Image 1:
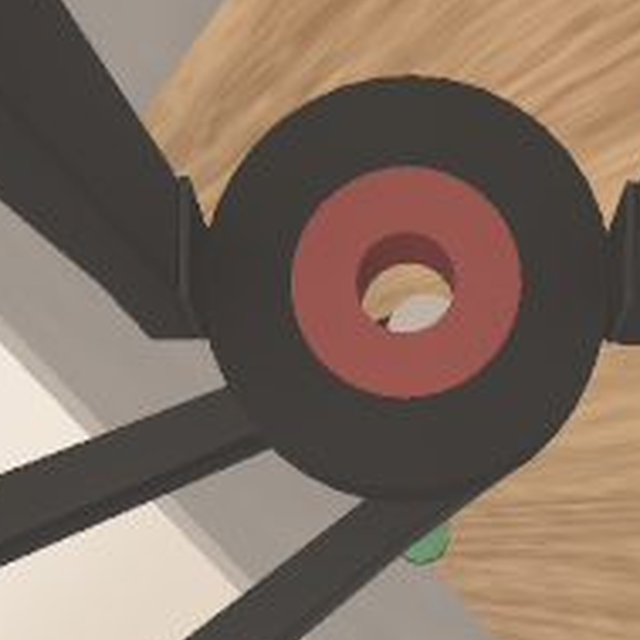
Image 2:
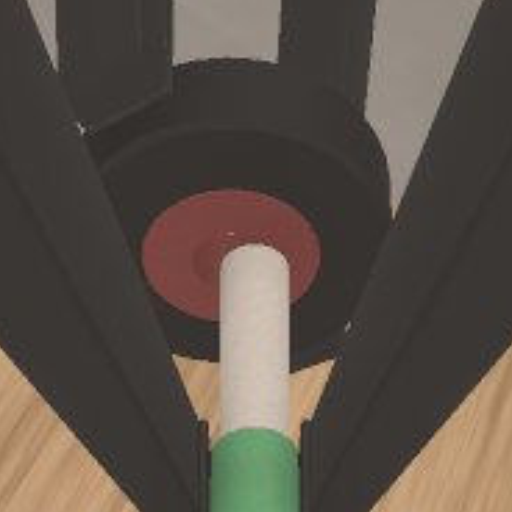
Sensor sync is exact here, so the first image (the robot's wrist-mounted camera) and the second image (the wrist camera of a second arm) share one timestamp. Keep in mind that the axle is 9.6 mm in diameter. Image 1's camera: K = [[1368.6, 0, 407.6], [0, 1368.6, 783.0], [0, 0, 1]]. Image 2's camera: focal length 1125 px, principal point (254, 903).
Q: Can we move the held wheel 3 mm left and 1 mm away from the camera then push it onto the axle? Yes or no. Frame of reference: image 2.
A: No. That move goes the wrong way. Shift the held wheel 3 mm right and 1 mm away from the camera. Then slide it straight on.
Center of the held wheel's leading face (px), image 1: (408, 310)
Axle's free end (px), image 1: (427, 335)
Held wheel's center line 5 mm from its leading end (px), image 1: (407, 295)
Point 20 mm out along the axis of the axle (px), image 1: (430, 272)
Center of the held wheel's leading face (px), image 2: (231, 261)
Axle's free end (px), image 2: (254, 271)
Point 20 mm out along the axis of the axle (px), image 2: (254, 152)
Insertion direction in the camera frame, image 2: [0.00, 0.98, -0.21]
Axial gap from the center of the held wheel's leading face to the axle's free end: 1 mm
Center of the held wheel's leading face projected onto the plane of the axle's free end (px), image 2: (231, 266)
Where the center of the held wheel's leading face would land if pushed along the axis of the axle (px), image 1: (408, 313)
